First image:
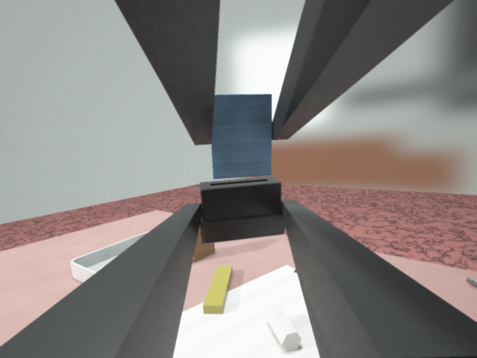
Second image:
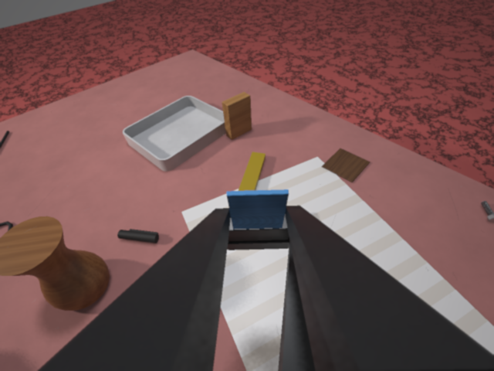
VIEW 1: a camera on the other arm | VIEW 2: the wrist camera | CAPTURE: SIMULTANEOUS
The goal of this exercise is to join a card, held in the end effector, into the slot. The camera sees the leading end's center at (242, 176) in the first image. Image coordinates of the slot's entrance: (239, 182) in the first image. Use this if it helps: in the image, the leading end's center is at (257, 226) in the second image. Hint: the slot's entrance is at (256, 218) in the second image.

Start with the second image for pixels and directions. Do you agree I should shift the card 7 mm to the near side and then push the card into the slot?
No. That move goes the wrong way. Move the card 7 mm to the far side. Then slide it straight in.
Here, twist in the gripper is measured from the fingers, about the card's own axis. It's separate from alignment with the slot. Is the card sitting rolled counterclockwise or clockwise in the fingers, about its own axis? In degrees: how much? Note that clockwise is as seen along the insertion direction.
0°
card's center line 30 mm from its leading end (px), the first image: (240, 99)
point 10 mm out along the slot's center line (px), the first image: (238, 159)
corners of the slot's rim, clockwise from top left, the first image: (209, 183), (266, 178), (268, 180), (210, 185)
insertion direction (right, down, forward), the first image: [0.05, 0.96, 0.26]
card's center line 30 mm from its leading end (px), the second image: (257, 195)
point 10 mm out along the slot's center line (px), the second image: (256, 208)
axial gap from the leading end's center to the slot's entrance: 4 mm
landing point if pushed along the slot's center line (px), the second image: (257, 230)
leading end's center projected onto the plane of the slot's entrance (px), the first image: (242, 186)
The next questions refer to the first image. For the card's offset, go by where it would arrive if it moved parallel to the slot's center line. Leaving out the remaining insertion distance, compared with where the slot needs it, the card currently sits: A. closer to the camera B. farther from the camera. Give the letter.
A
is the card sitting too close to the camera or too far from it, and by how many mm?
too close to the camera, 7 mm
